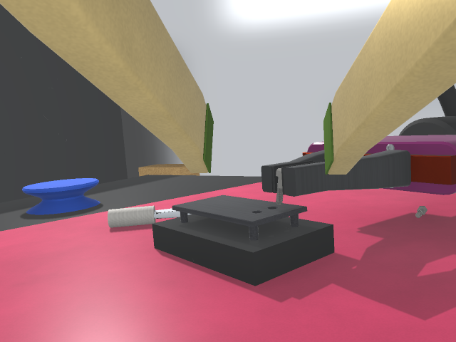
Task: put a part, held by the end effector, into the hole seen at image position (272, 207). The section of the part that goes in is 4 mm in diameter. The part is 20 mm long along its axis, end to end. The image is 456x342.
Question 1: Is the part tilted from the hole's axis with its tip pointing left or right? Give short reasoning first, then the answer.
Tip at x=278, y=203
10 mm back along its center line: x=280, y=186
If it were straight, that would be at x=278, y=186
The difference has a component of 2.6 px right
At about 1.76 px/mm, that's 2.6 / 1.76 = 1.5 mm
Its back end leans asin(1.5 / 10) = 9° that way, so its tip points left
Final answer: Left
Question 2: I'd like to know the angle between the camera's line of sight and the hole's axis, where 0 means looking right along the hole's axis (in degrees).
78°
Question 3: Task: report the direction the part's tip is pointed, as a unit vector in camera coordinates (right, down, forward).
[-0.06, 0.96, 0.28]
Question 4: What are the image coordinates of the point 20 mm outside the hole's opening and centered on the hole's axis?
x=270, y=174
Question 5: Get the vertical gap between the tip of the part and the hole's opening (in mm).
3.9 mm
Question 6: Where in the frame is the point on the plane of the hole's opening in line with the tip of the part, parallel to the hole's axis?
x=279, y=209
